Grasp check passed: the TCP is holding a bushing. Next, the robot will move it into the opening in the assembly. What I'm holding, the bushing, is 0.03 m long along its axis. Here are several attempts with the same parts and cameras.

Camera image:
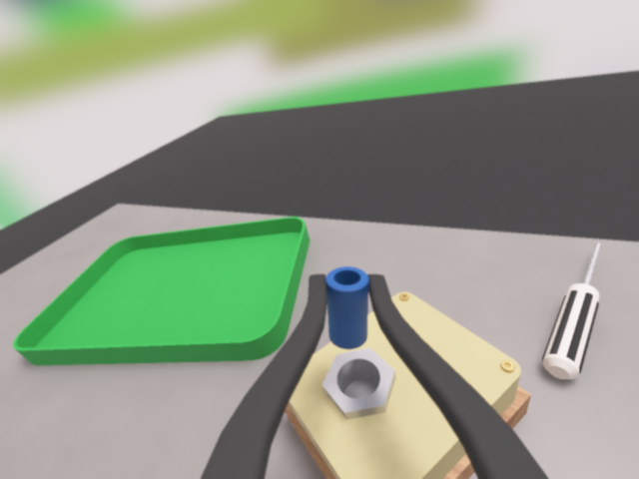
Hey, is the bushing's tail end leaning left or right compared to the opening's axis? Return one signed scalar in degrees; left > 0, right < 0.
-10

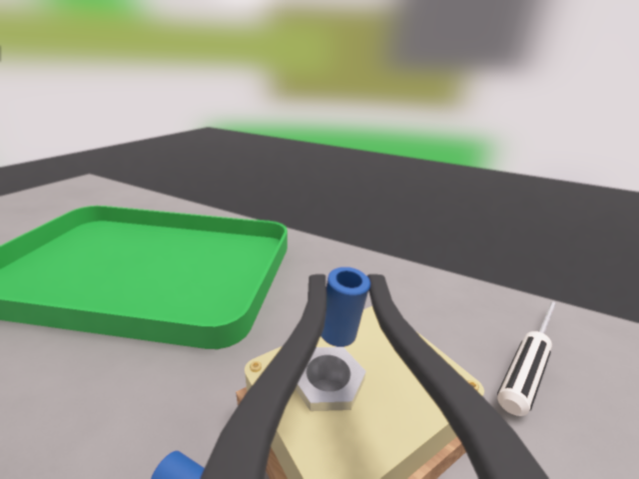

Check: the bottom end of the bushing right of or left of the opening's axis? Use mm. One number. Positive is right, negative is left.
2.8

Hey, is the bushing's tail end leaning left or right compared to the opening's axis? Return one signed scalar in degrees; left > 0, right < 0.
-5

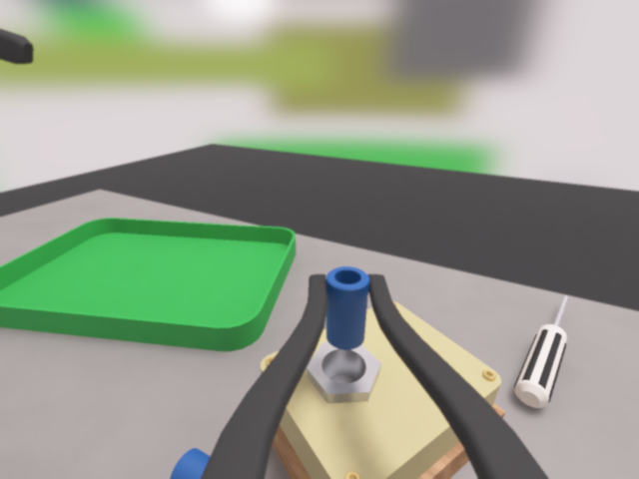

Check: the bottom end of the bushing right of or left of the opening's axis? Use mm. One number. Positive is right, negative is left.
0.0

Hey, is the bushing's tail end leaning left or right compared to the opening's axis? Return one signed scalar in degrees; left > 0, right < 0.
0

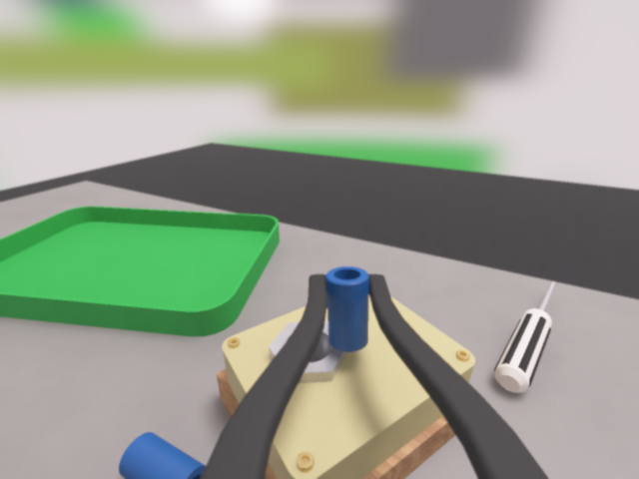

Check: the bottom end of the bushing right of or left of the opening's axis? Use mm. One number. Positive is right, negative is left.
16.9

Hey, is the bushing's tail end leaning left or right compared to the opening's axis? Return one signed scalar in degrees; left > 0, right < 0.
3

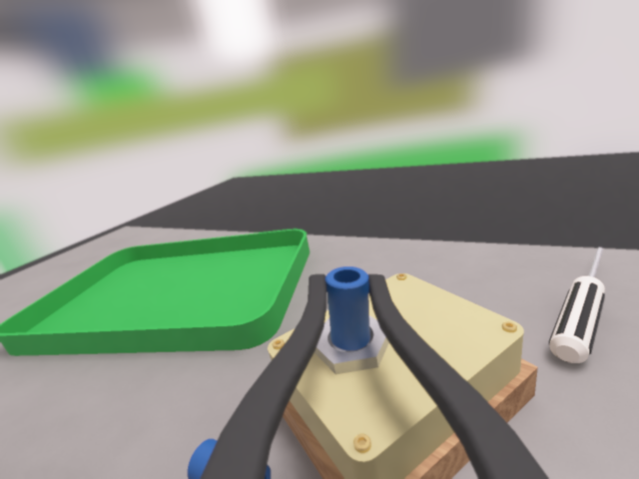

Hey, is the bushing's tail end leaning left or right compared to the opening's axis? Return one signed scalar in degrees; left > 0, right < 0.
-5
